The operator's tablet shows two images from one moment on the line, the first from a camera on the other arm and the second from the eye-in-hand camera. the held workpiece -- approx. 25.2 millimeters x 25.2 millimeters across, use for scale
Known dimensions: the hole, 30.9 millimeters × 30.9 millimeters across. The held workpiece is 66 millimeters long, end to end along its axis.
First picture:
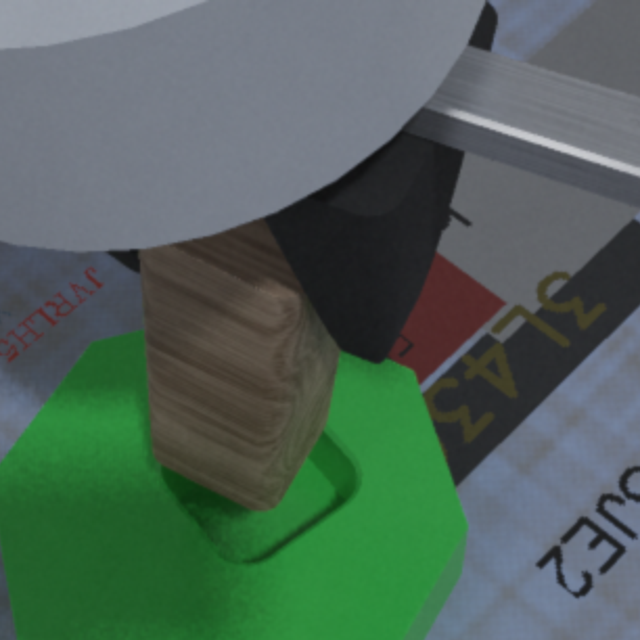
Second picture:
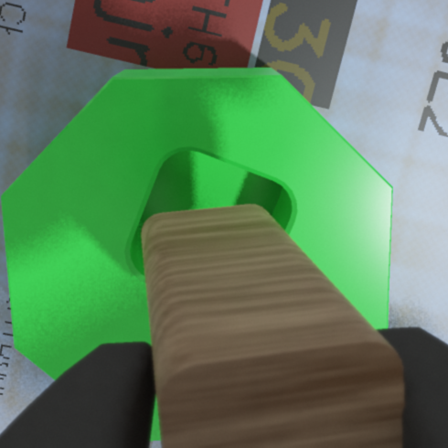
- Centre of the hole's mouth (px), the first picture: [258, 470]
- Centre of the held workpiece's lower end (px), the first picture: [240, 432]
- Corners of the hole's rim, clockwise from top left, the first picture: [146, 459], [274, 373], [371, 481], [240, 574]
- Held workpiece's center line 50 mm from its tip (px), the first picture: [251, 269]
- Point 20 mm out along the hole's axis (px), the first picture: [248, 418]
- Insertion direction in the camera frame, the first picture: [0.03, 0.44, 0.90]
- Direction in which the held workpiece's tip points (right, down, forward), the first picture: [-0.09, 0.42, 0.90]
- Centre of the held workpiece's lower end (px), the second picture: [210, 271]
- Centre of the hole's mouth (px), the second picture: [211, 231]
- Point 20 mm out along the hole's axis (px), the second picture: [211, 262]
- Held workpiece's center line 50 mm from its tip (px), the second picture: [258, 392]
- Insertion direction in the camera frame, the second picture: [-0.06, -0.21, 0.97]
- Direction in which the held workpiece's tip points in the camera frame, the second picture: [-0.18, -0.17, 0.97]
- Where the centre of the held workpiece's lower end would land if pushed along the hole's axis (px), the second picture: [209, 241]
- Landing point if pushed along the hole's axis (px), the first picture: [249, 479]

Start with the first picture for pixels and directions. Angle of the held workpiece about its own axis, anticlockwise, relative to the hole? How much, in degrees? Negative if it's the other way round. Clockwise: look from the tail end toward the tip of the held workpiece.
25

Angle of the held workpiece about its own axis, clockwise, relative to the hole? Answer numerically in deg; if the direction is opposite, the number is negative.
-25

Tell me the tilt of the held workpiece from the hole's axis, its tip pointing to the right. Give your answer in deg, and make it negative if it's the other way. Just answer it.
-7

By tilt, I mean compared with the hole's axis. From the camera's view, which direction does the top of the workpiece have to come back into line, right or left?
Left

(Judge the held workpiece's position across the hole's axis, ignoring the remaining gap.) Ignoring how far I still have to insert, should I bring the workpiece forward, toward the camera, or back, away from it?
I should bring it back.

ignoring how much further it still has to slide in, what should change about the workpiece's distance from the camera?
make it farther

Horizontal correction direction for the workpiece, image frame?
right

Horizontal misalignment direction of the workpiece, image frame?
left

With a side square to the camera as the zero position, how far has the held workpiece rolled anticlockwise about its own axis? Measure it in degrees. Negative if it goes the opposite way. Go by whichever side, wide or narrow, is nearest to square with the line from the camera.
-25

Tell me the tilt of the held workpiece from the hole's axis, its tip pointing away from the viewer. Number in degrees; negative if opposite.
2

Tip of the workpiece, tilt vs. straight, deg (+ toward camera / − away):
-2°
